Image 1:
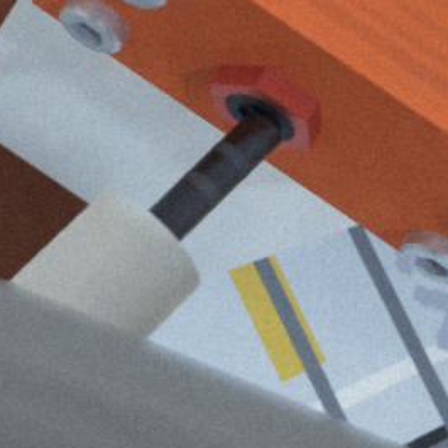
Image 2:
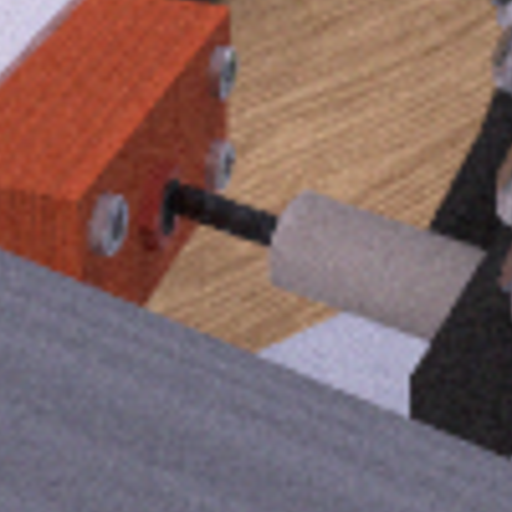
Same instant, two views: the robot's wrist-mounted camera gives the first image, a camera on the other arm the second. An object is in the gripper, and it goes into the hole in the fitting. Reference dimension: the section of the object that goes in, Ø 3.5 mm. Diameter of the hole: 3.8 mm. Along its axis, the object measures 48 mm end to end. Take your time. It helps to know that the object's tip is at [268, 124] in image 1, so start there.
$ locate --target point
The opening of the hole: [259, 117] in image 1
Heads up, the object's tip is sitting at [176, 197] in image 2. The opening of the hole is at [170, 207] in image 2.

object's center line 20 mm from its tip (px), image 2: [345, 257]

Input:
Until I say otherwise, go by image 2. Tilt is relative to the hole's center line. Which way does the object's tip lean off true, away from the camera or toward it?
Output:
Away

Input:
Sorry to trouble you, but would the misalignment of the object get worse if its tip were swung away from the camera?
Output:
Yes
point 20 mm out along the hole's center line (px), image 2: [355, 242]
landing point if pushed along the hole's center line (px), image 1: [271, 119]
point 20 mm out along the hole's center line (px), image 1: [135, 323]

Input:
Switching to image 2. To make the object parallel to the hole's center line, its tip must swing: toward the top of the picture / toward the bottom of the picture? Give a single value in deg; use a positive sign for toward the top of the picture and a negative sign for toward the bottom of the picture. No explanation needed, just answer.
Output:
-8

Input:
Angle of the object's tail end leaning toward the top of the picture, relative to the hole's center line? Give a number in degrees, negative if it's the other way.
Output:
-8
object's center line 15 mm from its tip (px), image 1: [140, 249]
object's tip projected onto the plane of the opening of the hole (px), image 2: [173, 197]

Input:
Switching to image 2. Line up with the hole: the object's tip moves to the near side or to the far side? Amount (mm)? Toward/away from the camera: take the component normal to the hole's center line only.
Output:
0.1 mm to the near side

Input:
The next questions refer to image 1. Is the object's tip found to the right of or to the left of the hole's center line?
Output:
right

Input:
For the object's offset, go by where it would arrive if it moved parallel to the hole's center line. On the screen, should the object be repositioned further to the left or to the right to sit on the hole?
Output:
It should be repositioned further to the left.
